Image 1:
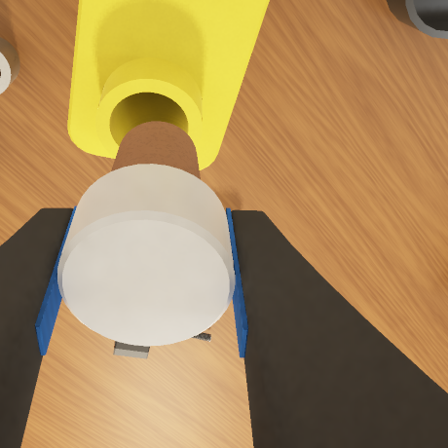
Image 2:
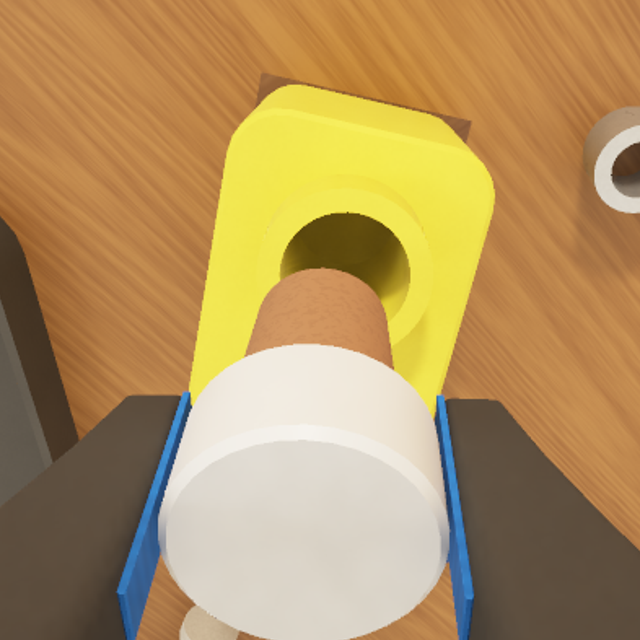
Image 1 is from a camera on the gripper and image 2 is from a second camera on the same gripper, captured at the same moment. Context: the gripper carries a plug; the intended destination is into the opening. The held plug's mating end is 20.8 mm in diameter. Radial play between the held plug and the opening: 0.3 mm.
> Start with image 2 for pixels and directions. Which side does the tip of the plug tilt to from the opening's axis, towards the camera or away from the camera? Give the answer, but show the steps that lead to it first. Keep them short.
If it were straight, the plug would be seen about 20° from end-on
It's seen about 29° from end-on
Its back end leans 29 - 20 = 9° away from the camera, so its tip points towards the camera
Answer: Towards
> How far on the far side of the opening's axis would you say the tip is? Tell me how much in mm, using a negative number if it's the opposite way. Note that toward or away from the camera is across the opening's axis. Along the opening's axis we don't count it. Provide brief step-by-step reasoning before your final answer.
Image 2: tip at [322, 327], opening at [345, 277]
Image 1: tip at [157, 157], opening at [148, 127]
Let g be the gap along the axis, d the offset away from image 2's camera, and s the offset to the right in image 2
s ≈ -3.2 mm
In image 2 it looks 7.4 mm out along the axis: 0.29 g + 0.96 d + 0.04 s = 7.4
In image 1 it looks 6.9 mm out along the axis: 0.55 g - 0.83 d + 0.08 s = 6.9
Solving: g = 17.1 mm, d = 2.7 mm
Answer: 2.7
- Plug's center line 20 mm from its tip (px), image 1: [153, 202]
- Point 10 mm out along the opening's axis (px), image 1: [146, 148]
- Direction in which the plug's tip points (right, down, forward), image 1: [0.01, -0.52, 0.85]
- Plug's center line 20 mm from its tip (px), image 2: [315, 405]
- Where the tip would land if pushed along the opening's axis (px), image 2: [325, 291]
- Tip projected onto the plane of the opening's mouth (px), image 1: [161, 119]
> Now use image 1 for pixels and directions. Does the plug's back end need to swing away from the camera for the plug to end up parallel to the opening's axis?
Yes
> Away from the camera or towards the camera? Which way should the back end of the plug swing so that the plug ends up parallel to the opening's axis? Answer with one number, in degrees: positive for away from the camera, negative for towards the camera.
9
